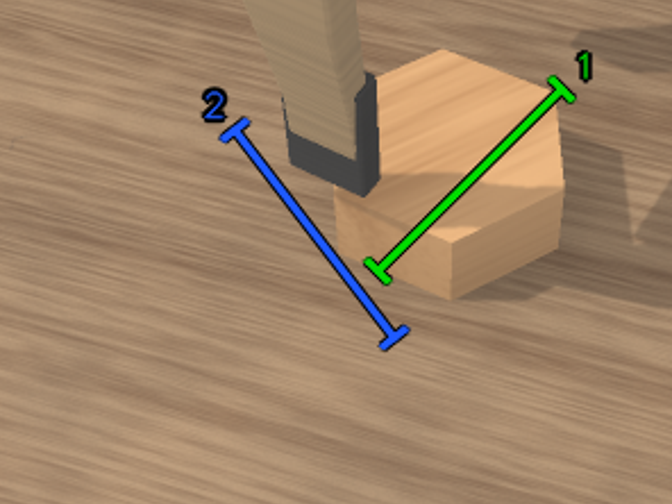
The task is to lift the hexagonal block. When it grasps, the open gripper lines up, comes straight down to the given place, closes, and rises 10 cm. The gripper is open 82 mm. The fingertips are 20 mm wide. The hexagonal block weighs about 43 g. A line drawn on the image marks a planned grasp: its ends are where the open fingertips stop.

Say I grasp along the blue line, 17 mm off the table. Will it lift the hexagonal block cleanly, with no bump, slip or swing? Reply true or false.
false
